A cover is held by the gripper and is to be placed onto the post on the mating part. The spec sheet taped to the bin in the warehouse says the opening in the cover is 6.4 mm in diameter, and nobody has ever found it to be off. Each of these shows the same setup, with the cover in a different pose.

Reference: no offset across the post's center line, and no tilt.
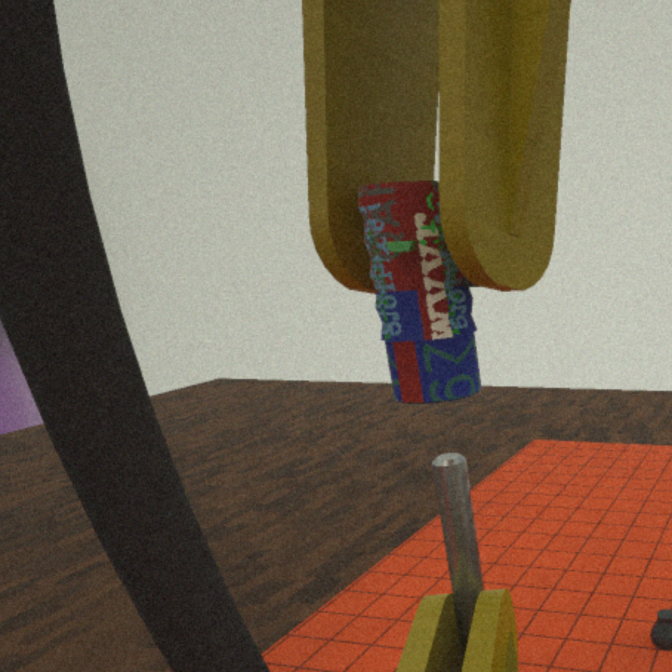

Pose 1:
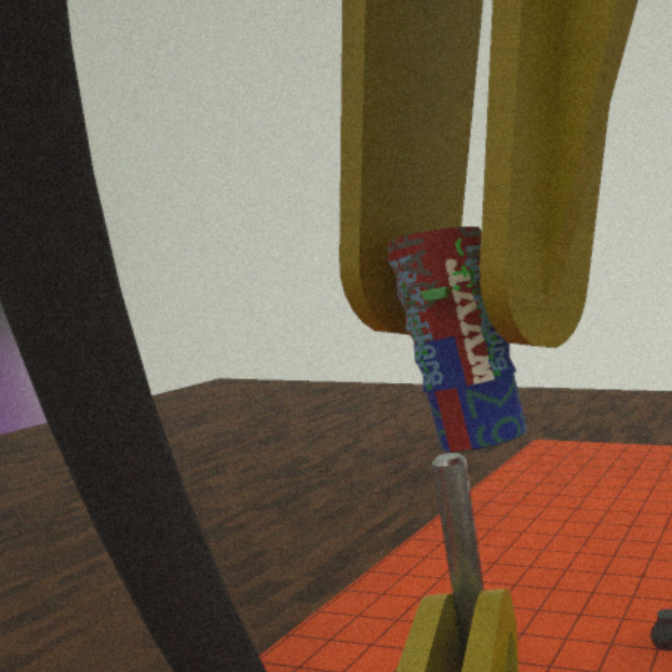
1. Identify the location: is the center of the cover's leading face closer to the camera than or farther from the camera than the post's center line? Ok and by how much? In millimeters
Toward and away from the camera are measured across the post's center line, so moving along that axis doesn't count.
closer, 6 mm
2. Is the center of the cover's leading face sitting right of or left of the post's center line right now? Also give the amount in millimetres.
right, 7 mm
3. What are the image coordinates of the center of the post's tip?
[448, 456]

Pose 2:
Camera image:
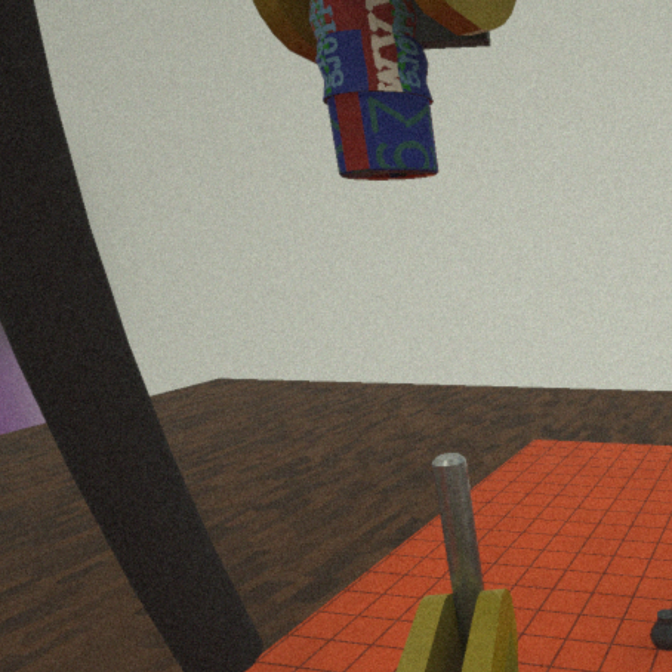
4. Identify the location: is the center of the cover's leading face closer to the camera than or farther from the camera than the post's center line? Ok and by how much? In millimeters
closer, 2 mm
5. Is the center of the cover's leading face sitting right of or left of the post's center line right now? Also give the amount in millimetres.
left, 2 mm
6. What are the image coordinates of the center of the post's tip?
[448, 456]

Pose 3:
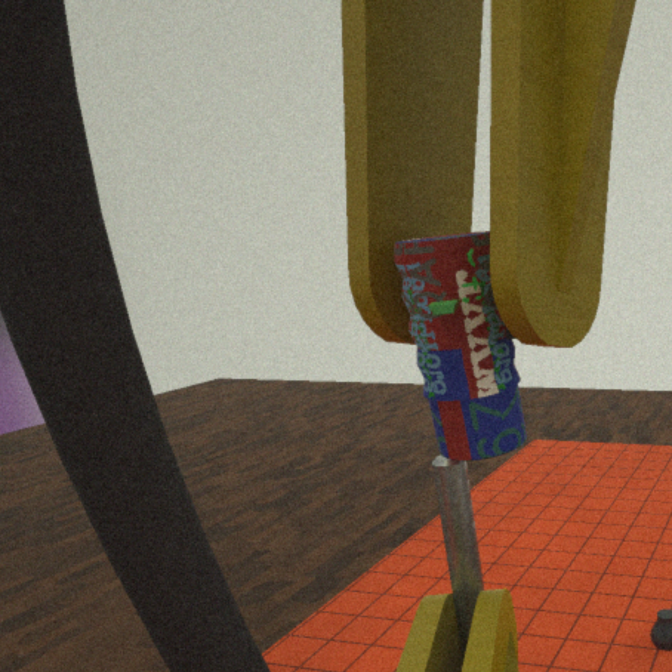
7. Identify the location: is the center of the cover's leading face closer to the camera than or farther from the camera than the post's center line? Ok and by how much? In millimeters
closer, 7 mm
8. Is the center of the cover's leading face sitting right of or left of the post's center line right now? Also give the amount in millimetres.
right, 6 mm
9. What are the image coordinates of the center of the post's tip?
[448, 456]

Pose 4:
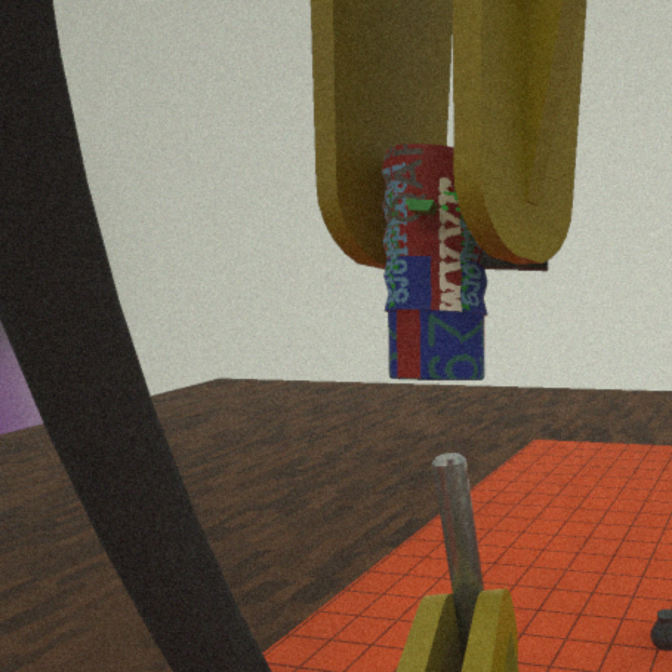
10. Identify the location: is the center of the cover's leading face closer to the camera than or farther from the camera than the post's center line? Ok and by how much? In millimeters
closer, 9 mm
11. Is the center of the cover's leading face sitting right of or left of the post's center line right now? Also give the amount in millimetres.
0 mm
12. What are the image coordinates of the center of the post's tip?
[448, 456]

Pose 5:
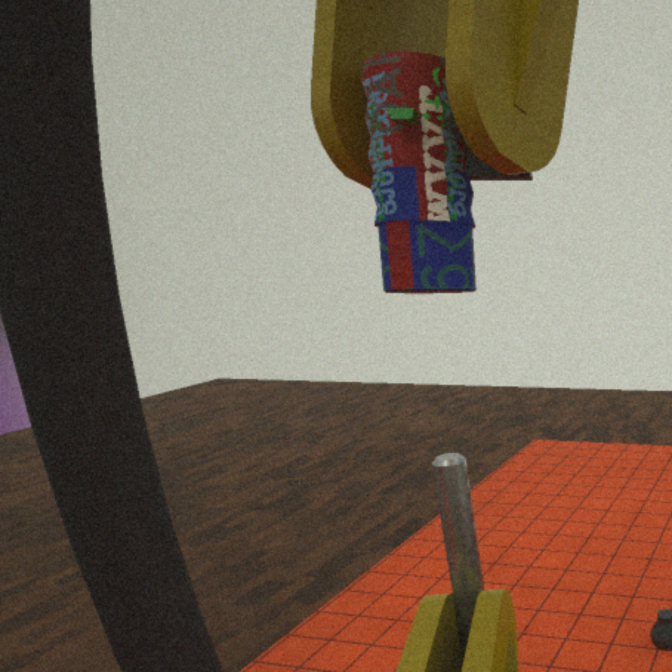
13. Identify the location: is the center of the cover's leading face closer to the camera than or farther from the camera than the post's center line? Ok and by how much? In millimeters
closer, 1 mm
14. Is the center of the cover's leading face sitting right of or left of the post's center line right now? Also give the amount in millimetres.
right, 1 mm
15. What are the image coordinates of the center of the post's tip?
[448, 456]

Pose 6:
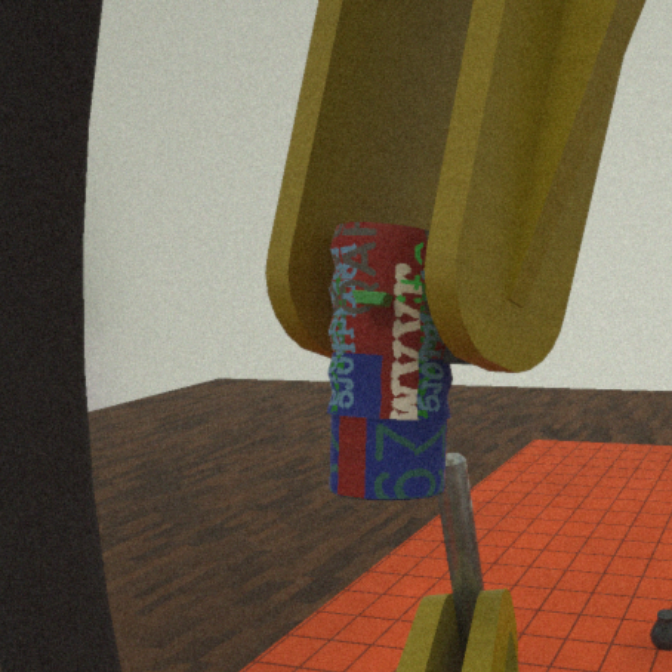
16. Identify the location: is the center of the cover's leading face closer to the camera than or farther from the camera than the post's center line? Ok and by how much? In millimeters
closer, 28 mm
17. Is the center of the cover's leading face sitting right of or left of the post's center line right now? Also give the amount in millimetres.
left, 10 mm
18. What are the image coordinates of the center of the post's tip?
[448, 456]

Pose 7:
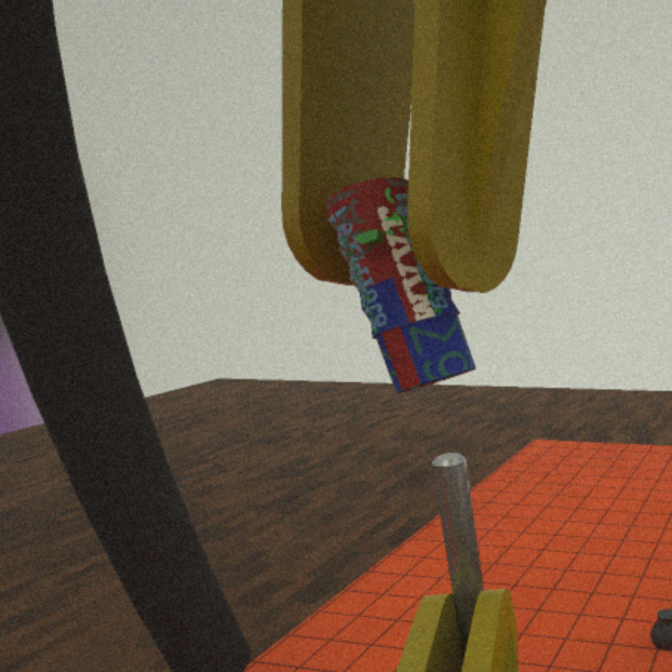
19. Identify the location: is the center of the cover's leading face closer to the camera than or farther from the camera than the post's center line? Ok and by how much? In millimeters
farther, 6 mm
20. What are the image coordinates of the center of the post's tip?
[448, 456]
